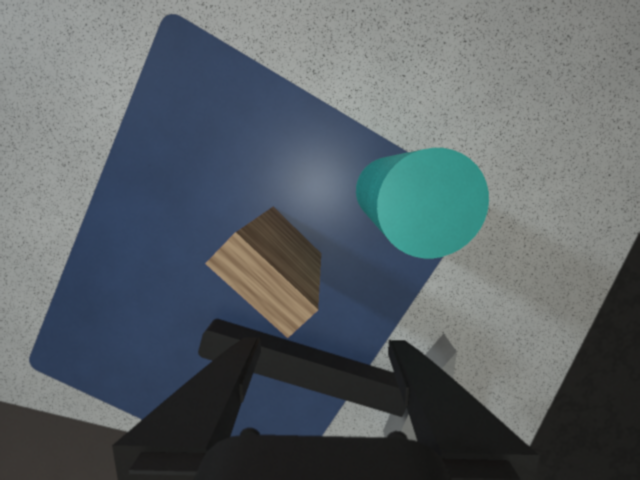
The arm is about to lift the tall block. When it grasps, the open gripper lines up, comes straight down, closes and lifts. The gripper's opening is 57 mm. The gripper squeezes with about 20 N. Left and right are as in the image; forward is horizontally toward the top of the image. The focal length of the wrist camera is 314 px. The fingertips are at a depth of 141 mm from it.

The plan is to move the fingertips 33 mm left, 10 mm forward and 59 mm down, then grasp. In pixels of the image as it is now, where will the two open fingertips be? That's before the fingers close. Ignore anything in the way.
(226, 279) and (317, 280)

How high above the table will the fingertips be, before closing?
68 mm

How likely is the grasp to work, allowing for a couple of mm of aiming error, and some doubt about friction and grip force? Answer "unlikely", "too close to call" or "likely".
too close to call
